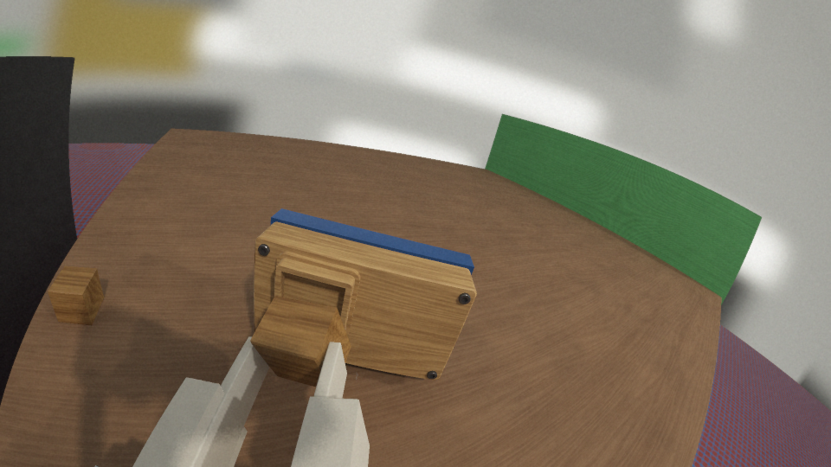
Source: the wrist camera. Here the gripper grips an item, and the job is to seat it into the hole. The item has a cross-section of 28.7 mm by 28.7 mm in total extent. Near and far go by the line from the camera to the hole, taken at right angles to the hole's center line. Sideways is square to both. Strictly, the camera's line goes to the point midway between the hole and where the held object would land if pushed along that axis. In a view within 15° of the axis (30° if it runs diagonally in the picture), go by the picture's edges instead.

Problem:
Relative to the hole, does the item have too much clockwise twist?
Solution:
No.
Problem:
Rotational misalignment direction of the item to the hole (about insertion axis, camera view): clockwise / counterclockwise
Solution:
counterclockwise
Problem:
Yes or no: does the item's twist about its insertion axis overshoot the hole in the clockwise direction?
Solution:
No
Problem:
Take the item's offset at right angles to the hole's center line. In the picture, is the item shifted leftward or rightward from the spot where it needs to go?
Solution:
It's shifted rightward.
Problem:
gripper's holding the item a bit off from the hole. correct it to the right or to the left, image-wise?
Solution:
to the left
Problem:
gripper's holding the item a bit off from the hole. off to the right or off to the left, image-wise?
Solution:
to the right
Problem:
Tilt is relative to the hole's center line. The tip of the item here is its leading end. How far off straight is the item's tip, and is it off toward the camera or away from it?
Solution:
20°, toward the camera
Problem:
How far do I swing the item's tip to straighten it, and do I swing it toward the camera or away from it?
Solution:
20°, away from the camera
